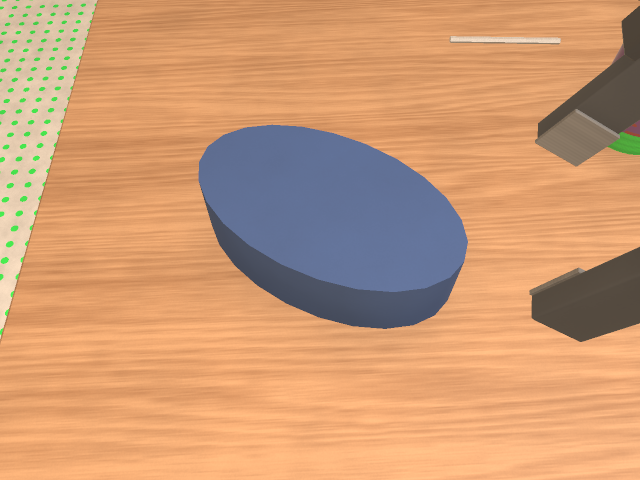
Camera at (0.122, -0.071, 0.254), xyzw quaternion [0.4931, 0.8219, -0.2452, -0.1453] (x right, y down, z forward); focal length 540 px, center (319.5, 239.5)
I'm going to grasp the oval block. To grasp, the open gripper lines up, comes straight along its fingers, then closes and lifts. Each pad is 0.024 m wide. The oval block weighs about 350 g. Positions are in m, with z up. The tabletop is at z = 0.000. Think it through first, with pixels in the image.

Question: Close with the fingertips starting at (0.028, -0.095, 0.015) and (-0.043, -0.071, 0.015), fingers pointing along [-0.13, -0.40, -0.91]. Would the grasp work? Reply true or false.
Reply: Open fingertips: (372, 351) and (471, 256)
Their height above the table: 0.015 m
Way in: clear.
The fingers overlap it by 0.025 m from their tips.
They meet a corner or a slope.
That's too steep for friction to hold.
Answer: false
